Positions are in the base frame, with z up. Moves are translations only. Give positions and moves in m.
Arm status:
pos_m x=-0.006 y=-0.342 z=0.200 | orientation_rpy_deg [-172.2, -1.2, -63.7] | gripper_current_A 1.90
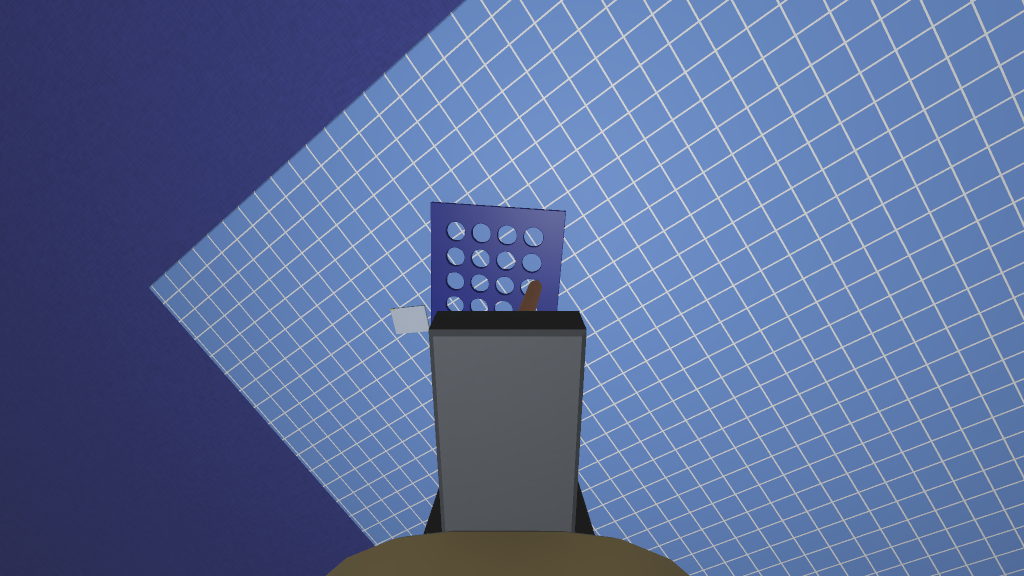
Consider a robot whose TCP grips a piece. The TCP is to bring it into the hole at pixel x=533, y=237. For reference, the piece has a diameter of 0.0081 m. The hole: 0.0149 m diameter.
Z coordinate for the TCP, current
0.200
